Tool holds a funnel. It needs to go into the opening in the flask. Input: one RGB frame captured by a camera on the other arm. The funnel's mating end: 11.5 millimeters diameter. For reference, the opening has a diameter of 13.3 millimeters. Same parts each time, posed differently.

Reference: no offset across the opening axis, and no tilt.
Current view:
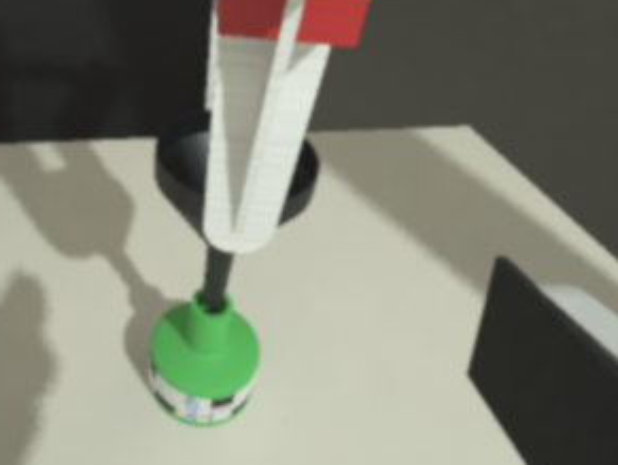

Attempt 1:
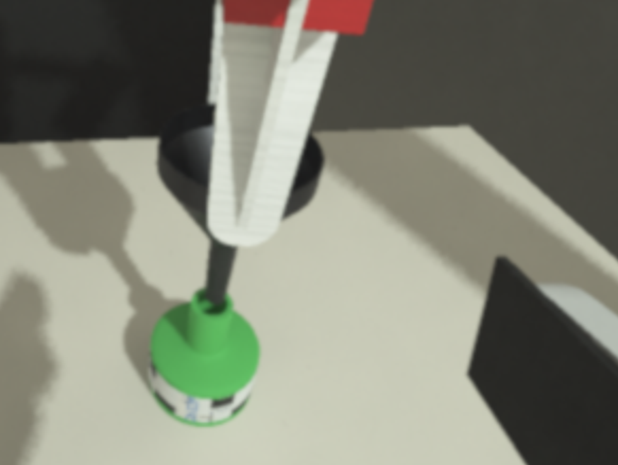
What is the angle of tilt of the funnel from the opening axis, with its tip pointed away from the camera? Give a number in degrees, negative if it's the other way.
0
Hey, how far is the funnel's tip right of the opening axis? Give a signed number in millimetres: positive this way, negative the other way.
0.7
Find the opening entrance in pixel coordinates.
(212, 302)
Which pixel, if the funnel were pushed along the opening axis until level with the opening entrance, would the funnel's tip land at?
(213, 303)

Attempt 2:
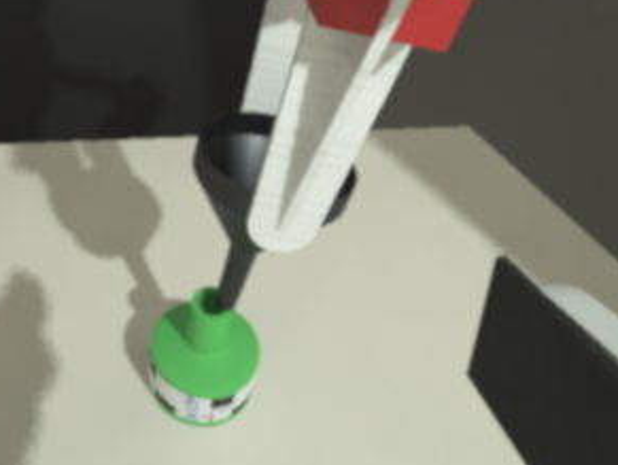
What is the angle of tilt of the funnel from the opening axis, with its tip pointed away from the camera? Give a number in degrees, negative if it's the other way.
-3
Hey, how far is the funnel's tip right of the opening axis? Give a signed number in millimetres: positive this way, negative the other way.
5.3
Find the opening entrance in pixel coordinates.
(212, 302)
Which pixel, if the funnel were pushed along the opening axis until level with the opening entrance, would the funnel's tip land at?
(224, 304)

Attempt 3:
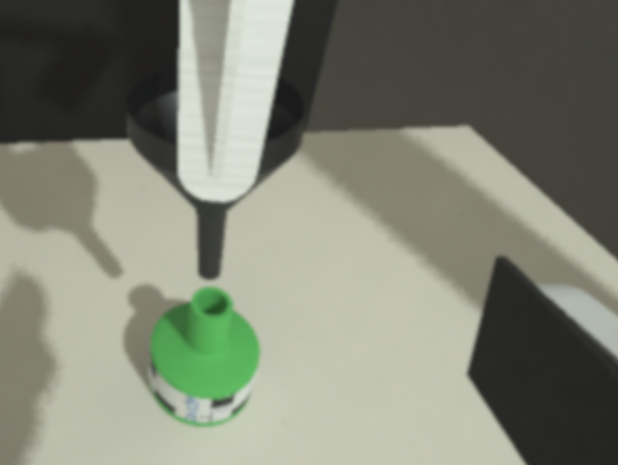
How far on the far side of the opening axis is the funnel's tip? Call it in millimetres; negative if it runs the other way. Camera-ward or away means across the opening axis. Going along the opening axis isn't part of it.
-4.6
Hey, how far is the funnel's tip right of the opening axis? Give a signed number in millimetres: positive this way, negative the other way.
-3.1
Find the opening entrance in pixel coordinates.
(212, 302)
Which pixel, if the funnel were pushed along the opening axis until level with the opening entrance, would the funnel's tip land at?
(203, 310)

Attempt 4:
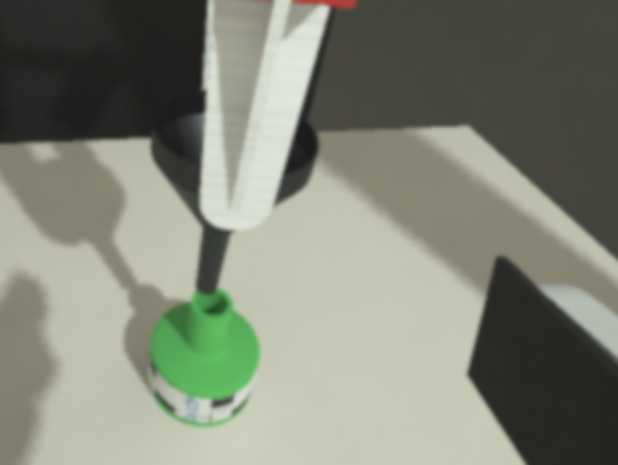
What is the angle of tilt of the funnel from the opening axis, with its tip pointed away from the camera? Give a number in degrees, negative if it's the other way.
-2
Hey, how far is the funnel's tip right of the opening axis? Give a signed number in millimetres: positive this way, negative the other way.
-3.5
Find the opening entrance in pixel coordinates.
(212, 302)
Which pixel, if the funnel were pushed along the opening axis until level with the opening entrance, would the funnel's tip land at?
(203, 302)

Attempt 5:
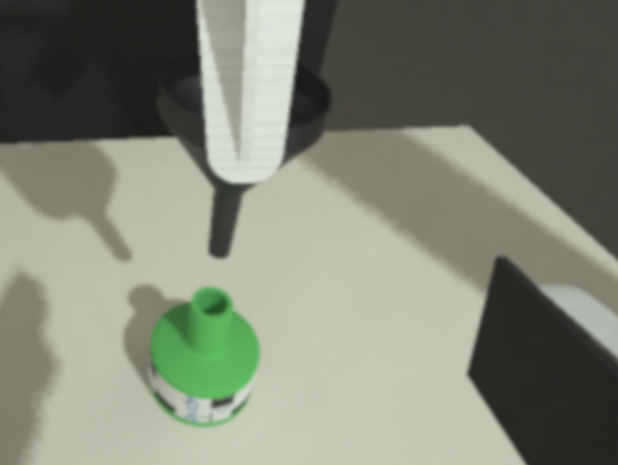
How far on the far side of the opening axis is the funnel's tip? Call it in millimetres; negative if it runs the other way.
6.4
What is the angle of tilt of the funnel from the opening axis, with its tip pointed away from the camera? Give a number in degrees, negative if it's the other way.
0
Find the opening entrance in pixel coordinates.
(212, 302)
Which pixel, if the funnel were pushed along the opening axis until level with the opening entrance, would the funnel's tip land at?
(212, 291)

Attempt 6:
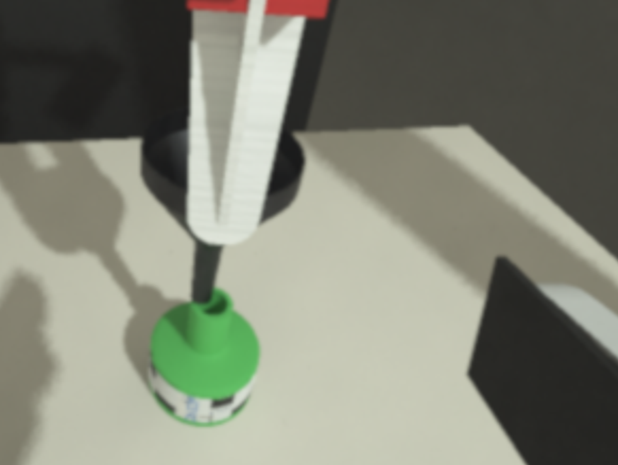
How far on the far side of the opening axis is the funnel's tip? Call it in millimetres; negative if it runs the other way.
0.2
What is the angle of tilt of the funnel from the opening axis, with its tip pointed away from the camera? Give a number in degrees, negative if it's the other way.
0
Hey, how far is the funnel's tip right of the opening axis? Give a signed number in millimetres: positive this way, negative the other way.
-4.9
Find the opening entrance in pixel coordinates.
(212, 302)
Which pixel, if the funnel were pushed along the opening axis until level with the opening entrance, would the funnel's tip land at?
(200, 300)

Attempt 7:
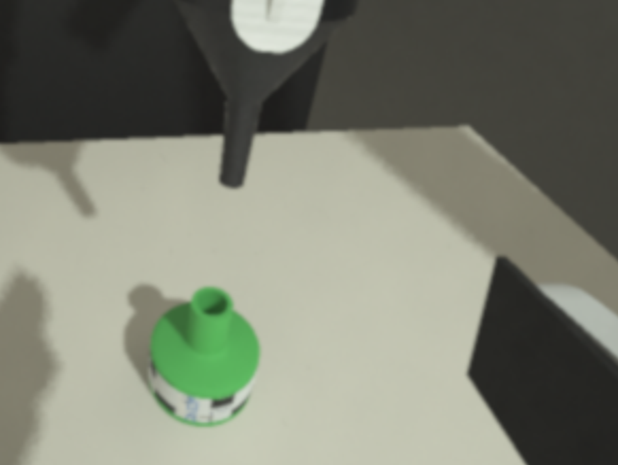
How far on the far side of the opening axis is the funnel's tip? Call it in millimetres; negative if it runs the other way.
2.3
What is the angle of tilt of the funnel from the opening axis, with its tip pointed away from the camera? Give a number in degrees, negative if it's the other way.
-5
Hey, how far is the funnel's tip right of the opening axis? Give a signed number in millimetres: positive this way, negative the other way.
-0.3
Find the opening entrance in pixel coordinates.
(212, 302)
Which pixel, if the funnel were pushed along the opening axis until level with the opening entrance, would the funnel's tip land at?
(212, 298)
